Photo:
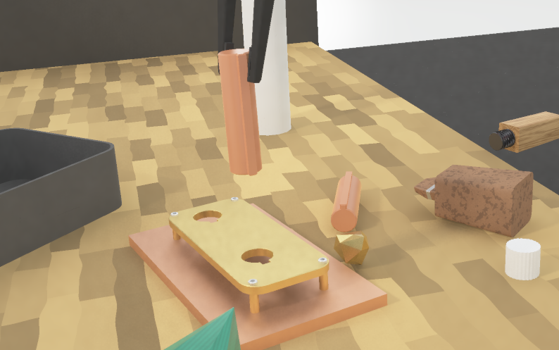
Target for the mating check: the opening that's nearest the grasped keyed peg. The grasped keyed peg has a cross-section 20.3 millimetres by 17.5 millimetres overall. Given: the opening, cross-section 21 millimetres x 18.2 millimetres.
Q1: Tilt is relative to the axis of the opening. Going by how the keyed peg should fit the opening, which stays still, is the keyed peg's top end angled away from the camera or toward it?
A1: The top end is angled 2 degrees away from the camera.

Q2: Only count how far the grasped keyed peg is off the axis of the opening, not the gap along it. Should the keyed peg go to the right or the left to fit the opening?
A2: It should go to the right.

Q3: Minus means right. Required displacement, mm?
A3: -2.4 mm
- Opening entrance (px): (257, 255)
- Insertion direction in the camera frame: [0.05, 0.95, 0.32]
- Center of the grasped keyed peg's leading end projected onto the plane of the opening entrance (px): (253, 256)
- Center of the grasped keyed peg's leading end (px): (246, 170)

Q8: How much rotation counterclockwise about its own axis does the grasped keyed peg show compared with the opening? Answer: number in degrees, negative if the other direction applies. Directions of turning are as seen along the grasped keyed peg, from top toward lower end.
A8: -6
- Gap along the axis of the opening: 51.1 mm
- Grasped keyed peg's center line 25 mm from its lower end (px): (241, 125)
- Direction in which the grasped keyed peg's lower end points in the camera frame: [0.07, 0.96, 0.29]
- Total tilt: 2 deg
